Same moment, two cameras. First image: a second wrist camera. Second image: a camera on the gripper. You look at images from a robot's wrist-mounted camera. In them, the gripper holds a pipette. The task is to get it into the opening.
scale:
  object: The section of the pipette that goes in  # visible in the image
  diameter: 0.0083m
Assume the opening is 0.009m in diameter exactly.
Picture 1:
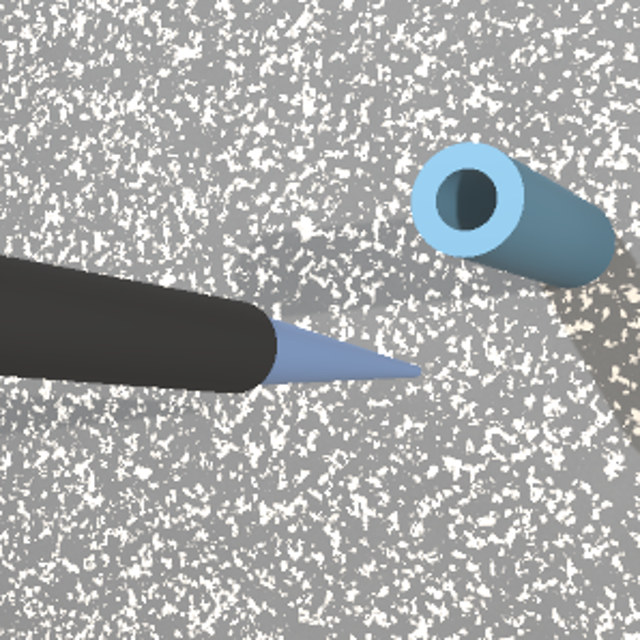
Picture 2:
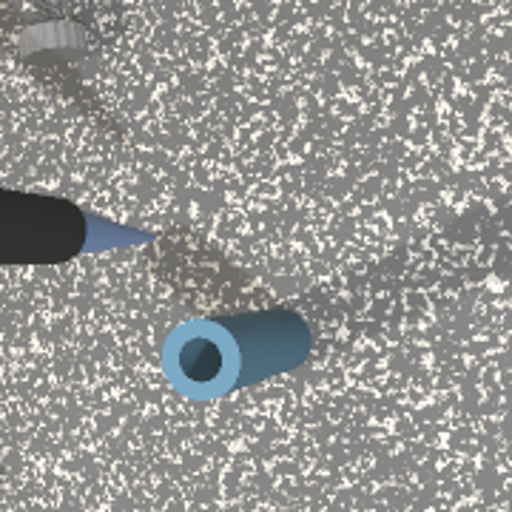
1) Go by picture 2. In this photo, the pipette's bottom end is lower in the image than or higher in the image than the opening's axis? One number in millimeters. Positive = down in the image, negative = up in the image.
-24.8
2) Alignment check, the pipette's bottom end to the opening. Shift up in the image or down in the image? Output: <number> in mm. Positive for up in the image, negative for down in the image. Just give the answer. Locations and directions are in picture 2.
-24.8
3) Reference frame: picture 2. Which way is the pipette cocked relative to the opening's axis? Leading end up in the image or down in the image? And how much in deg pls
up, 1 degree
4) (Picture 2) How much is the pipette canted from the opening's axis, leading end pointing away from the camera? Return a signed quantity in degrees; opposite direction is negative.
+4
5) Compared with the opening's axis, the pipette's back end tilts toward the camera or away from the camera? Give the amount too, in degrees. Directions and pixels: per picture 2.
toward, 4 degrees
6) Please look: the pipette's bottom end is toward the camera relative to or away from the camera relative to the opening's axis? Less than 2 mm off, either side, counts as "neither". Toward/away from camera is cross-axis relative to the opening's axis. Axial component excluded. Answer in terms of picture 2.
away
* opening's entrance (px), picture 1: (466, 199)
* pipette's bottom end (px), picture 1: (415, 371)
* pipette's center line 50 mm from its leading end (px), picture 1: (235, 347)
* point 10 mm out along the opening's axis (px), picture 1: (445, 190)
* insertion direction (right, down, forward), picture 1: [0.49, 0.02, 0.87]
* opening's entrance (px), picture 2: (200, 359)
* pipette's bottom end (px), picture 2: (151, 238)
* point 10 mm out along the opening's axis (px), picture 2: (184, 363)
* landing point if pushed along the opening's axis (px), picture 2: (171, 239)
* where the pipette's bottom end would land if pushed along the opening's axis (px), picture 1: (440, 372)
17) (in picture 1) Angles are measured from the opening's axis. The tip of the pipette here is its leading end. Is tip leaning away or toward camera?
toward
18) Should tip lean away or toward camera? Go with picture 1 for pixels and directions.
away
